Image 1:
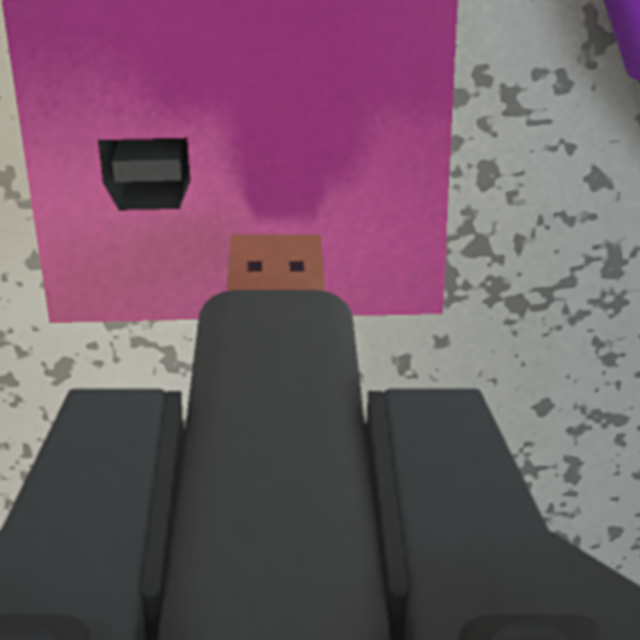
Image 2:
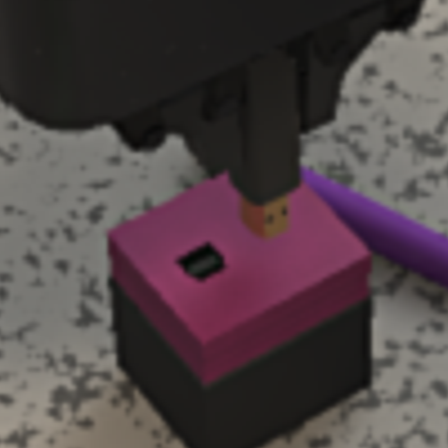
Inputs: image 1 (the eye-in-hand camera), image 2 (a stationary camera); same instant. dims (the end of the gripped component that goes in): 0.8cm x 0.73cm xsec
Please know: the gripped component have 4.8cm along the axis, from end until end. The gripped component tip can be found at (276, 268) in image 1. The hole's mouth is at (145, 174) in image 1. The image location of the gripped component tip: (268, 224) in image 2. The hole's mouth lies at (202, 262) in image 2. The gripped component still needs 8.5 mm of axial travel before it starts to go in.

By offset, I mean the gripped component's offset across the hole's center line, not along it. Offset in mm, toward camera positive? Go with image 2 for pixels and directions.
-2.1 mm
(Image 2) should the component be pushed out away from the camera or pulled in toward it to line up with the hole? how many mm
pulled in toward the camera, 2.1 mm
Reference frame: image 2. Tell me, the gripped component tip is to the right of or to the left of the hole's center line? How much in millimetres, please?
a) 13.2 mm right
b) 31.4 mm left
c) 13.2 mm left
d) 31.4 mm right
a
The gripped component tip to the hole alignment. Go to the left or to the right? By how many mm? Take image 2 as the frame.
Left, 13.2 mm
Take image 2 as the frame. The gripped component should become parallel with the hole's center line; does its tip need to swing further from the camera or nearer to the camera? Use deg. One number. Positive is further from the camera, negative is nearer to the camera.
2
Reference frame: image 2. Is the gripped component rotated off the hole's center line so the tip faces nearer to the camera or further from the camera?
Nearer
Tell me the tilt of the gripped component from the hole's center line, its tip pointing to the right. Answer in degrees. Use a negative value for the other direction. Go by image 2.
1
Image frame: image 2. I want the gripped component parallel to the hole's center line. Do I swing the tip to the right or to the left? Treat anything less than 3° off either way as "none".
none
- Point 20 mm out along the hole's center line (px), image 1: (118, 298)
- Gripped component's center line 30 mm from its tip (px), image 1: (274, 512)
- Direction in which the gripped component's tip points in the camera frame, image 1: [0.00, -0.40, 0.92]
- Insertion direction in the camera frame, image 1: [0.00, -0.44, 0.90]
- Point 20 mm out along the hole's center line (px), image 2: (198, 195)
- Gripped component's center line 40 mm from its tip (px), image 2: (258, 74)
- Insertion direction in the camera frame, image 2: [-0.02, 0.57, 0.82]
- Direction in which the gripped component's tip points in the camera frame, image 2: [0.00, 0.60, 0.80]
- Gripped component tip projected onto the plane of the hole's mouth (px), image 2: (268, 252)
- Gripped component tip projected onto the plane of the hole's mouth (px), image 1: (276, 219)
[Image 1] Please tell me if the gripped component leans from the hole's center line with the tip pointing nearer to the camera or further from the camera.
Further
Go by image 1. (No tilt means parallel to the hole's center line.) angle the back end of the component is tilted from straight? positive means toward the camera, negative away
+3°
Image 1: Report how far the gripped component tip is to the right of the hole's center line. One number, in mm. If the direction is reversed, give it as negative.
12.9
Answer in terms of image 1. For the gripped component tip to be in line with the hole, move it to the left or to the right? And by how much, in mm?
Left, 12.9 mm
